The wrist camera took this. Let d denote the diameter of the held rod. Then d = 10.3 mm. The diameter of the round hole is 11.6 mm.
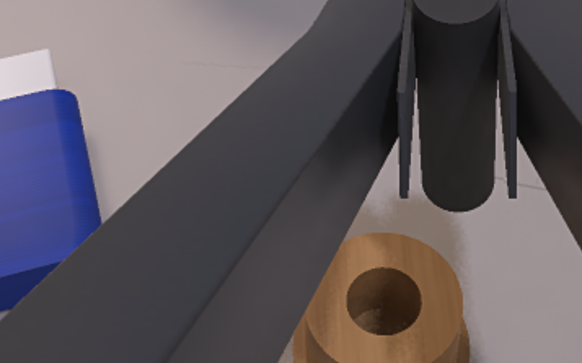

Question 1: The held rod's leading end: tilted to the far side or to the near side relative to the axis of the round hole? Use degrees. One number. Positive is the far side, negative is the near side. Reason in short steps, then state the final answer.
Leading end at [458, 179]
30 mm back along its center line: [456, 51]
If it were straight, that would be at [474, 34]
The difference has a component of 17.3 px to the near side
At about 5.98 px/mm, that's 17.3 / 5.98 = 2.9 mm
Its back end leans asin(2.9 / 30) = 6° that way, so its leading end points to the far side
=> 6
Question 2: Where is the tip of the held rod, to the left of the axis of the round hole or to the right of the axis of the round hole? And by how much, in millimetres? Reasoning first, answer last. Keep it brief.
Leading end at [458, 179], round hole at [384, 300]
Gap along the axis ≈ 26.4 mm
Pushed straight in, it lands at [446, 283]
Its miss has a component of 60.8 px right
Scale that way ≈ 6.54 px/mm
Offset = 60.8 / 6.54 = 9.3 mm
=> 9.3 mm right
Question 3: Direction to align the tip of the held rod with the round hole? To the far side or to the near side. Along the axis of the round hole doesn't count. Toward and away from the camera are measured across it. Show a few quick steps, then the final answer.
Leading end at [458, 179], round hole at [384, 300]
Gap along the axis ≈ 26.4 mm
Pushed straight in, it lands at [446, 283]
Its miss has a component of 23.5 px to the far side
Scale that way ≈ 5.84 px/mm
Offset = 23.5 / 5.84 = 4.0 mm
=> Near side
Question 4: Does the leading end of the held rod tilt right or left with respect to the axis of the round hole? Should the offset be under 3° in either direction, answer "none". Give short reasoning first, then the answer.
Leading end at [458, 179]
30 mm back along its center line: [456, 51]
If it were straight, that would be at [474, 34]
The difference has a component of 16.8 px left
At about 8.08 px/mm, that's 16.8 / 8.08 = 2.1 mm
Its back end leans asin(2.1 / 30) = 4° that way, so its leading end points right
=> Right
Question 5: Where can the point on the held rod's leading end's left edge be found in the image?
[421, 177]
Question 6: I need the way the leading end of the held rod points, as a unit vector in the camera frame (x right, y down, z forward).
[0.05, 0.70, 0.72]
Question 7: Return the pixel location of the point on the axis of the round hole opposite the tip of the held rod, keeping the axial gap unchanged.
[389, 197]
